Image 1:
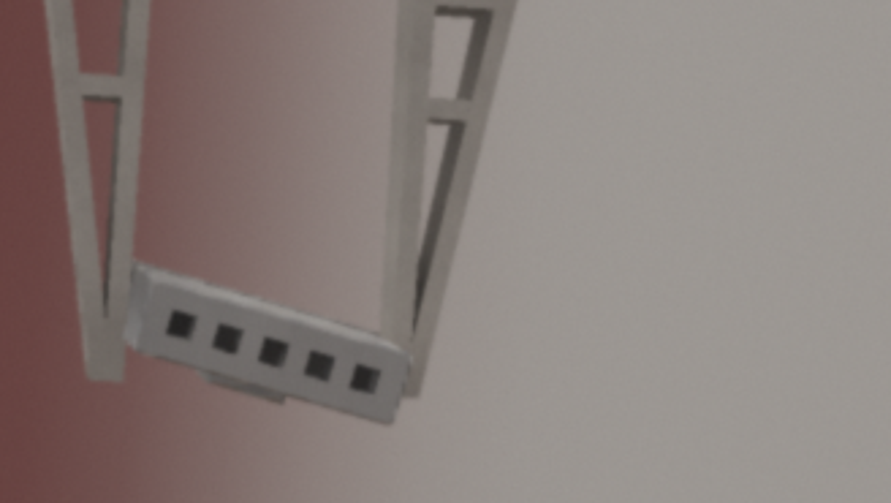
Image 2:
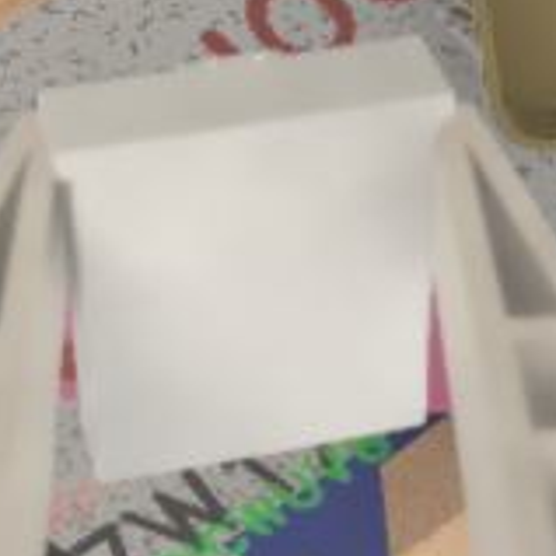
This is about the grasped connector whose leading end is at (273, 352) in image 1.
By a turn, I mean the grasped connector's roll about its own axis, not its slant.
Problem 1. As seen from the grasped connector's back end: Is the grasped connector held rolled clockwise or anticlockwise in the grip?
Anticlockwise
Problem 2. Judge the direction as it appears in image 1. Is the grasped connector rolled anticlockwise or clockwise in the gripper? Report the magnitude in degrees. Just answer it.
Clockwise, 13°
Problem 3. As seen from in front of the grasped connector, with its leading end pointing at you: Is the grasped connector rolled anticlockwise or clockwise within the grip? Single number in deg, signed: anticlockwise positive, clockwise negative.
-13
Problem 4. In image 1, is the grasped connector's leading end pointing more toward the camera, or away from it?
Toward
